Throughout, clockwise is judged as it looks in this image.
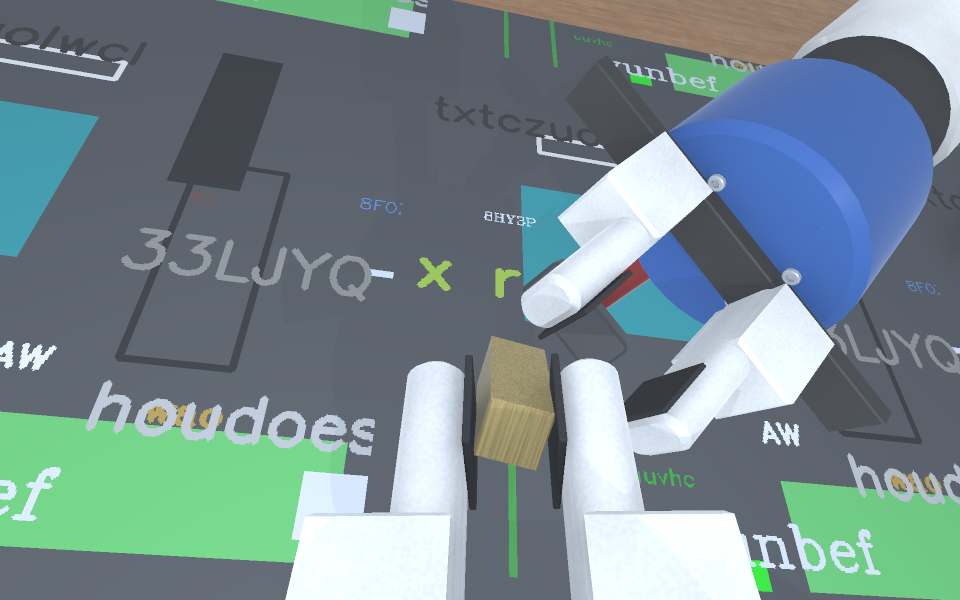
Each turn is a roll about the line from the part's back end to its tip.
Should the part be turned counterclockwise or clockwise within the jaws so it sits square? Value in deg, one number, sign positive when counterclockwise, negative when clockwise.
17
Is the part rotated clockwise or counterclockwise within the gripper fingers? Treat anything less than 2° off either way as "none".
Clockwise
